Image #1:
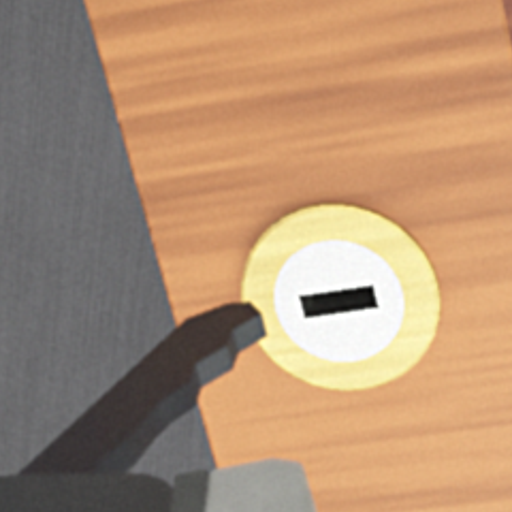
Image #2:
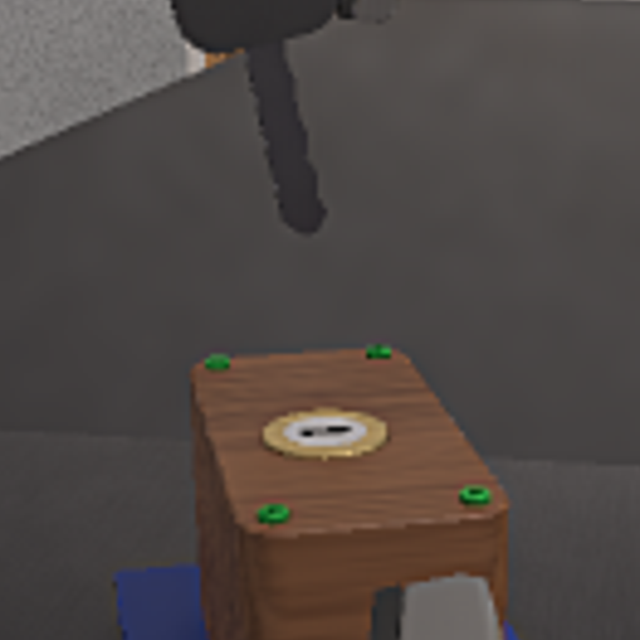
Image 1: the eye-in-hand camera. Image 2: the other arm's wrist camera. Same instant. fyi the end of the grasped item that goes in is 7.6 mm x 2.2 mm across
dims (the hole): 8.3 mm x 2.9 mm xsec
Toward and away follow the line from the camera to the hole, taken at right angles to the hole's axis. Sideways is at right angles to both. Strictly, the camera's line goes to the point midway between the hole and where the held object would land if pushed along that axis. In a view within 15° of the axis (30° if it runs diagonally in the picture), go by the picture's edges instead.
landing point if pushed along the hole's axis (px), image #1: (309, 192)
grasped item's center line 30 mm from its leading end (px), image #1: (75, 474)

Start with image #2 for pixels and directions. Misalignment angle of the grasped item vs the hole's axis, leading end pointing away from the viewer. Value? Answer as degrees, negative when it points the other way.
1
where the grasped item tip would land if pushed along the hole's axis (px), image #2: (311, 406)
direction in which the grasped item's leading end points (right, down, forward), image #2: [0.17, 0.90, 0.41]
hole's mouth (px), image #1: (338, 301)
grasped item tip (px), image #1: (241, 313)

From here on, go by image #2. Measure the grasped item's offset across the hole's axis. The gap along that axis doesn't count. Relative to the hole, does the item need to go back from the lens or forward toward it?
Forward toward the lens, 12.1 mm.

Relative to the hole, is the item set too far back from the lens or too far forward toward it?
Too far back from the lens, 12.1 mm.

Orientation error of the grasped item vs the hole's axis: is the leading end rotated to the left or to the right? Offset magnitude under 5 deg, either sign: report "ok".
right

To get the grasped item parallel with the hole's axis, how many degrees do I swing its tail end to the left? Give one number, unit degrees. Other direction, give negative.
-12
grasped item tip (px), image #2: (309, 233)
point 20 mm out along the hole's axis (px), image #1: (301, 384)
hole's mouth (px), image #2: (325, 431)
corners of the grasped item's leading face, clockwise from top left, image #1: (227, 302), (250, 301), (256, 323), (233, 324)
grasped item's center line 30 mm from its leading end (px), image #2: (270, 59)
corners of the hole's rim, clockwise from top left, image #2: (299, 430), (348, 426), (351, 432), (302, 436)

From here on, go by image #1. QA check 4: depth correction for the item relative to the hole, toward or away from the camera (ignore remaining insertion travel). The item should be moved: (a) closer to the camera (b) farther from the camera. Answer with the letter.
b
